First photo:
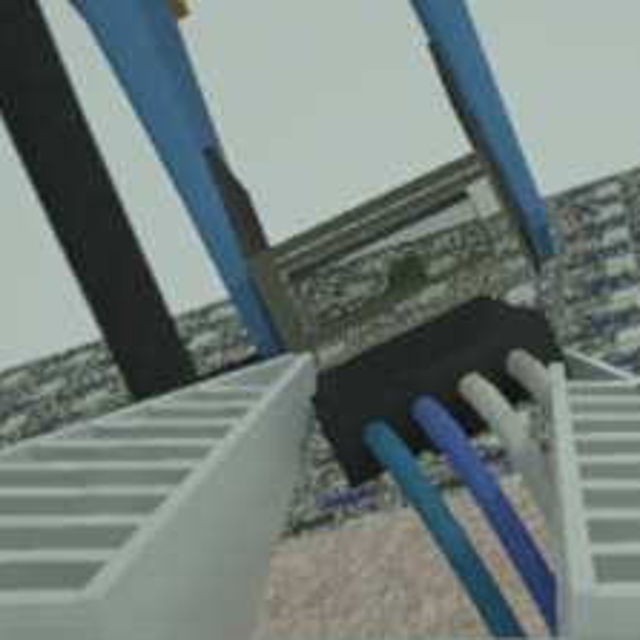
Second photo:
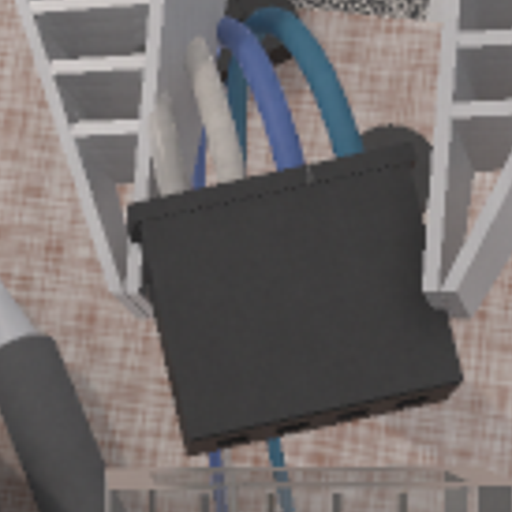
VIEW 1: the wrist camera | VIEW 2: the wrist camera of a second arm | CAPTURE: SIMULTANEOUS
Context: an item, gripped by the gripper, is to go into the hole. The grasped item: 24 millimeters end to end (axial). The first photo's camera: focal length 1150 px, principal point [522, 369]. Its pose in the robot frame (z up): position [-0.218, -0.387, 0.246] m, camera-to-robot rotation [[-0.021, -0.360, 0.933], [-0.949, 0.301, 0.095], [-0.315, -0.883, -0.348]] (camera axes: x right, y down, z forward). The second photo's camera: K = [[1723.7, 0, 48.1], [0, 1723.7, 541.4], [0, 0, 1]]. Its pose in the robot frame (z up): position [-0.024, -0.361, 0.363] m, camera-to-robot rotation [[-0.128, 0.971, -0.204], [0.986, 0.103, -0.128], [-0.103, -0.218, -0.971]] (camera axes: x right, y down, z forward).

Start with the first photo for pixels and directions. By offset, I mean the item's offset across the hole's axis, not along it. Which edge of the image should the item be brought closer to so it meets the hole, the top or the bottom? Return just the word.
top

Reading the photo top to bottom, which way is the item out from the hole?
Toward the bottom

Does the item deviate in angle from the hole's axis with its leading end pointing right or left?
left

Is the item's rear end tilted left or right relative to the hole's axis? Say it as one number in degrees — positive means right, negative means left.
18

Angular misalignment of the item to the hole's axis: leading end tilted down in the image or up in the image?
up

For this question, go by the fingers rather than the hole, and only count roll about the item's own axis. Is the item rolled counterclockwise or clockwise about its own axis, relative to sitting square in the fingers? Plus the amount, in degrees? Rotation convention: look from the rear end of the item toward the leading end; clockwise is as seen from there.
counterclockwise, 23 deg

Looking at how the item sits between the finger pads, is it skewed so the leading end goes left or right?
left
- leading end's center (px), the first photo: [405, 365]
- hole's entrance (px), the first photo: [389, 260]
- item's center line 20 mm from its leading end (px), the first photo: [439, 391]
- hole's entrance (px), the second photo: [304, 476]
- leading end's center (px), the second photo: [322, 421]
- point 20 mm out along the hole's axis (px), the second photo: [306, 253]
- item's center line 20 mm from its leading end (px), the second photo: [276, 229]
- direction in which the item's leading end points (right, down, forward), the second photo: [0.21, 0.97, -0.14]
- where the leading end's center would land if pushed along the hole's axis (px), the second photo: [321, 460]
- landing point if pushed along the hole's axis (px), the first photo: [408, 365]
